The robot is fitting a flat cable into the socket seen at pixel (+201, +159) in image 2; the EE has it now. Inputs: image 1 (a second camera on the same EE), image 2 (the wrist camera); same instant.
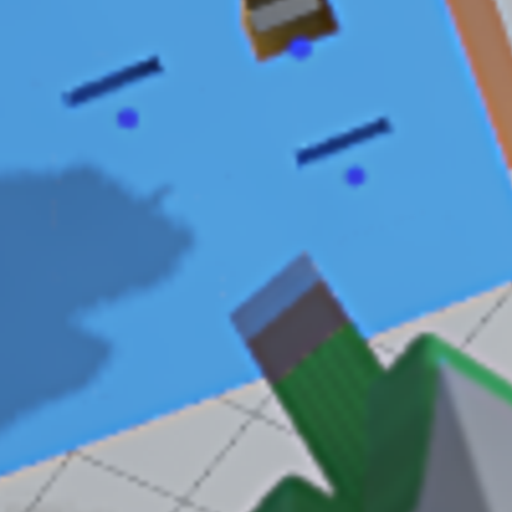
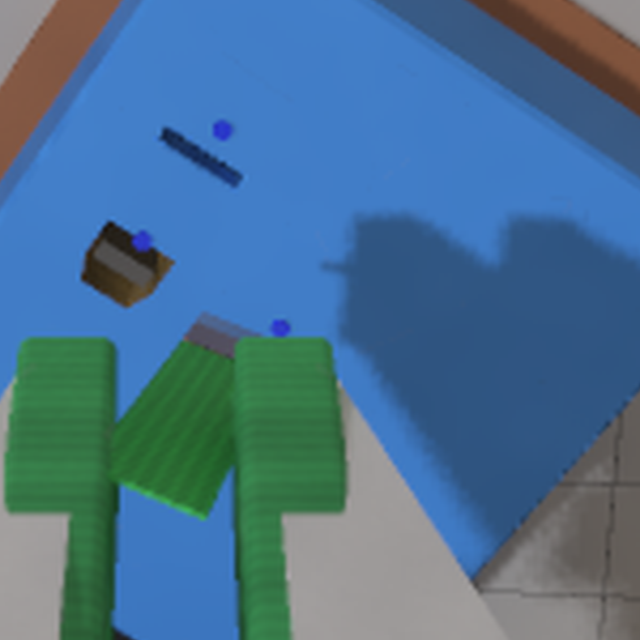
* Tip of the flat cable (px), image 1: (267, 285)
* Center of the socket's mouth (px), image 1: (341, 143)
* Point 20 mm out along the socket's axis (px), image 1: (374, 258)
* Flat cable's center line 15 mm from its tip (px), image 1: (336, 393)
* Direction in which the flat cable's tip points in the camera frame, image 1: [-0.41, -0.50, 0.76]
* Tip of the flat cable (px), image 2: (245, 332)
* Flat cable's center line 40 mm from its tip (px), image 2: (155, 476)
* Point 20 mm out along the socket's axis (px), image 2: (186, 238)
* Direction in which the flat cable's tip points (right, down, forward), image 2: [0.19, -0.10, 0.98]
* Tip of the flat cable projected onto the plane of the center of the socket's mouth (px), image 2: (254, 230)
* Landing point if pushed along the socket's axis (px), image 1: (242, 149)

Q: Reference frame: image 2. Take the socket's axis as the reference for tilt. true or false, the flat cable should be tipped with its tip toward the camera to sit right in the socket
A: true

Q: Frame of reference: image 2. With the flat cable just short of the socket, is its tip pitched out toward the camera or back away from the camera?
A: Back away from the camera

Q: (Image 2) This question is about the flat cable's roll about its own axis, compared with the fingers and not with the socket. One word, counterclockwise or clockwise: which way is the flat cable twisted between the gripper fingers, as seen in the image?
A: clockwise

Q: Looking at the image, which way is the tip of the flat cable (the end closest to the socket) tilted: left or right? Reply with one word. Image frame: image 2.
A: right

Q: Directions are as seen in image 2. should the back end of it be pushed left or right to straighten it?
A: right

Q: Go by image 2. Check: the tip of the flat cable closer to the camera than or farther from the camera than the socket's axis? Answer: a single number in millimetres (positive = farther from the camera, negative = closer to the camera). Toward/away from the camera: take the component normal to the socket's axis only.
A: 7.0

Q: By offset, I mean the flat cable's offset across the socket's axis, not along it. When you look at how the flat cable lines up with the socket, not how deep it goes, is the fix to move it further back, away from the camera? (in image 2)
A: No

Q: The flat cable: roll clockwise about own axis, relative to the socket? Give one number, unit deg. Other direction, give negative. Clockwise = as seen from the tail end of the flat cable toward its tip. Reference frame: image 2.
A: -15.1
